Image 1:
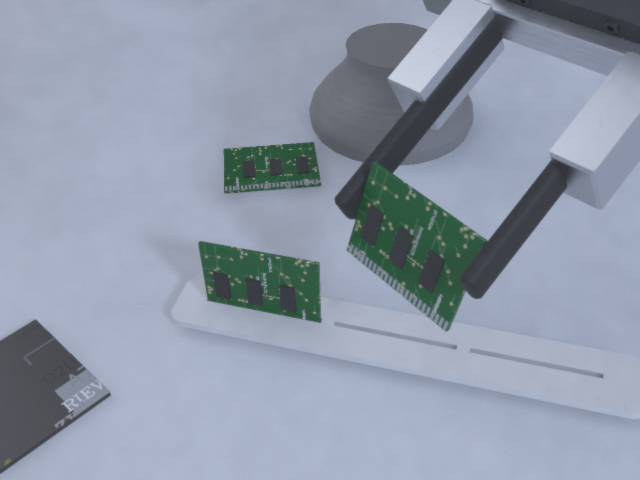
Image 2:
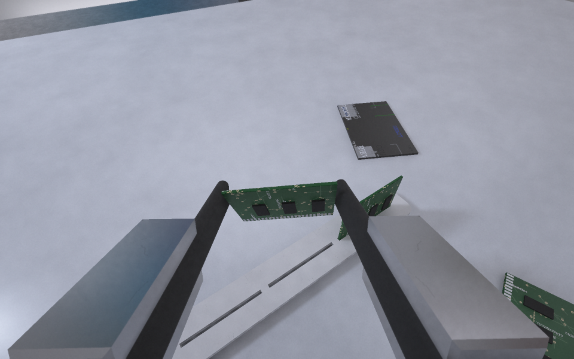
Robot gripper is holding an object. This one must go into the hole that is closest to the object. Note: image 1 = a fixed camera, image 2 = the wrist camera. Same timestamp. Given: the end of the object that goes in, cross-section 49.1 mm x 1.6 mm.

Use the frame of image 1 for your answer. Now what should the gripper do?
Tilt the object's back end 13° left and 8° toward the camera, pivoting on its leading end. Twist it 32° counterclockwise, as seen from its back end. Shift the object 1 mm right and 13 mm away from the camera. Then guide it straight in.
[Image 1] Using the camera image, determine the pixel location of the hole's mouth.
(394, 335)
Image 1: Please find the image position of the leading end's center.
(395, 288)
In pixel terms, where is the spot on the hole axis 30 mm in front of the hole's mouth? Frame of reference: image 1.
(397, 281)
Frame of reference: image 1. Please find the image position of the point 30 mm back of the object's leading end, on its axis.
(420, 219)
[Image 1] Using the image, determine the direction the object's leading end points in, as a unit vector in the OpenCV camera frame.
[-0.22, 0.80, 0.56]
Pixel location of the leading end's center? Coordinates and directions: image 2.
(287, 217)
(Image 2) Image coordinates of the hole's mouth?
(302, 263)
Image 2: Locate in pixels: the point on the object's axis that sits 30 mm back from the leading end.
(280, 195)
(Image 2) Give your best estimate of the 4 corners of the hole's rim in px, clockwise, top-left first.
(267, 284), (331, 242), (333, 244), (269, 287)
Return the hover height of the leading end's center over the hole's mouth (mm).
39 mm
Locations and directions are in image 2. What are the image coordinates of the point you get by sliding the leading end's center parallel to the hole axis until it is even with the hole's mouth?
(289, 249)
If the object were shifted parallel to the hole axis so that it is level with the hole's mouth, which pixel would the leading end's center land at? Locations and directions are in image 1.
(390, 359)
